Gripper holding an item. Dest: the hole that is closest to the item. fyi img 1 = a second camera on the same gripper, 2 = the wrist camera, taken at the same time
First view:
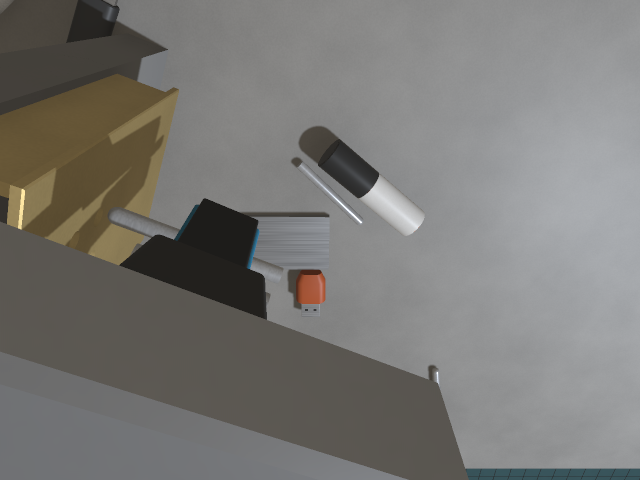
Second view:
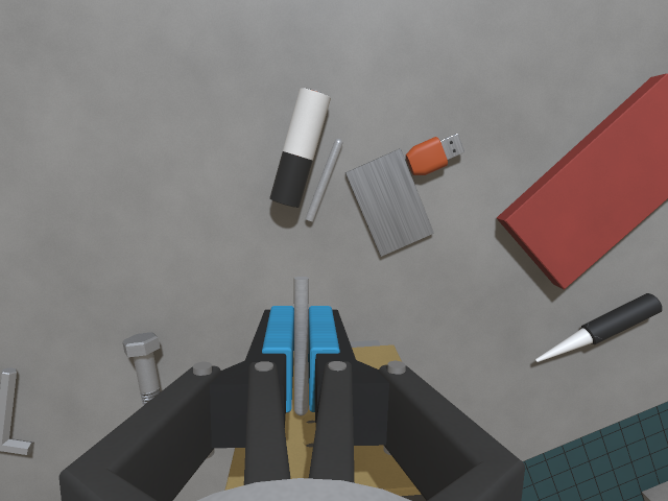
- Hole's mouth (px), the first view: (98, 217)
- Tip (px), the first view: (108, 212)
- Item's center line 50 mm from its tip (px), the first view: (274, 273)
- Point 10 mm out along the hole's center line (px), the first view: (133, 228)
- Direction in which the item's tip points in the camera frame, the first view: [-0.91, -0.36, -0.22]
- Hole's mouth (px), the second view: (311, 418)
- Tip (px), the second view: (301, 414)
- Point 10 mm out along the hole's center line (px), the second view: (309, 394)
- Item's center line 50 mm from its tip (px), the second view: (301, 282)
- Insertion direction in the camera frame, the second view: [0.04, 0.98, 0.19]
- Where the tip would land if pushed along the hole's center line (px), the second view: (301, 421)
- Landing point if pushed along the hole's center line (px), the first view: (97, 209)

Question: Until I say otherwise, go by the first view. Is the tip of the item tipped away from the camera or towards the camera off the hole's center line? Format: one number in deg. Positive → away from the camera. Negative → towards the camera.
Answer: -3

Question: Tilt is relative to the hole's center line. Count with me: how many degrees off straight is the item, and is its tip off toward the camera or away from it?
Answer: 3 degrees, toward the camera.

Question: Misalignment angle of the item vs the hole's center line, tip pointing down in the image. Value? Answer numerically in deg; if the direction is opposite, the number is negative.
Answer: -2

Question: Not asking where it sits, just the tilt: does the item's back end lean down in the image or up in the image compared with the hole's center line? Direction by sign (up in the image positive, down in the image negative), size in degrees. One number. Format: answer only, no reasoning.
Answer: -2

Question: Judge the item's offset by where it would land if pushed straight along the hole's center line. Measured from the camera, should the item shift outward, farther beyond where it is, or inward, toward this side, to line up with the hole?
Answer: Outward

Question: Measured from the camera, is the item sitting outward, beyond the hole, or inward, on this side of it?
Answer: Inward
